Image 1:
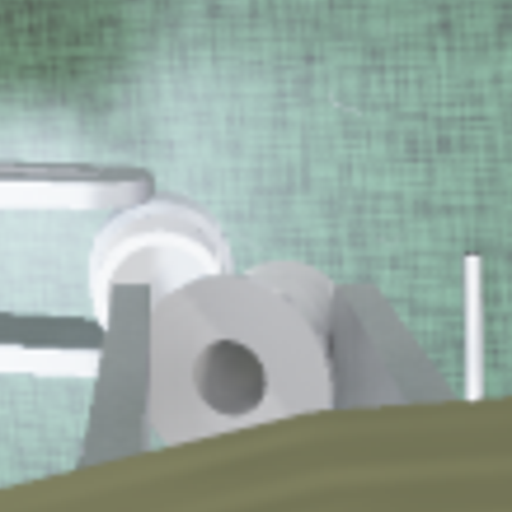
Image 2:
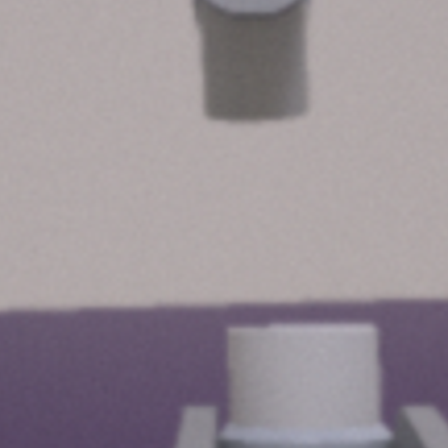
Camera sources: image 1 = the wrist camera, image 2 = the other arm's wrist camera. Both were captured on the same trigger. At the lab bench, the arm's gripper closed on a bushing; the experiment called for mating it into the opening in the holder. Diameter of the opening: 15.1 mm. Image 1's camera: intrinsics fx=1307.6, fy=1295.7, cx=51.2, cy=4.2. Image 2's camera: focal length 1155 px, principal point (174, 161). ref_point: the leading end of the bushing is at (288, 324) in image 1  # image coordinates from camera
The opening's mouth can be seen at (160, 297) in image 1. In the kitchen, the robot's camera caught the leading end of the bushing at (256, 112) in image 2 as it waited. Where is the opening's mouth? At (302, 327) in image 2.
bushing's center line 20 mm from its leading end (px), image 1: (235, 372)
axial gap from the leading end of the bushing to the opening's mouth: 30.3 mm
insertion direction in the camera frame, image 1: [0.08, -0.04, 1.00]
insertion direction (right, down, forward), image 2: [0.01, 0.99, -0.16]
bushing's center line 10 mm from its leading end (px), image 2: (253, 42)
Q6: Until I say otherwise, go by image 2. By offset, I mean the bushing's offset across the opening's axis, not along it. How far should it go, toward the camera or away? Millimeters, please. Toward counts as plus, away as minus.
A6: +14.4 mm
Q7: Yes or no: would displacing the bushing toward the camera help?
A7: Yes
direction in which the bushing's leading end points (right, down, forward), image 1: [0.43, -0.02, 0.90]
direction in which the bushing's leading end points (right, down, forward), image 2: [0.05, 0.98, 0.20]
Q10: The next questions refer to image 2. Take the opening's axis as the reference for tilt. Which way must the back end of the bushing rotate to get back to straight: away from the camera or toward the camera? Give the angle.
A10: Away from the camera, 21°
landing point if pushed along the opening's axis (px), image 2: (260, 329)
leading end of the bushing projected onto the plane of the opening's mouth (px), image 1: (267, 261)
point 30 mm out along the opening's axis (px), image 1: (160, 366)
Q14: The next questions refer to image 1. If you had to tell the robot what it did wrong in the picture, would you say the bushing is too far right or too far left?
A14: I'd say it's too far right.
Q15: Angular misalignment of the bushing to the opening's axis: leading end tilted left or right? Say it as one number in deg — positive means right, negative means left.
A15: 21
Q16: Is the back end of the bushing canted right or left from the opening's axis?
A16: left
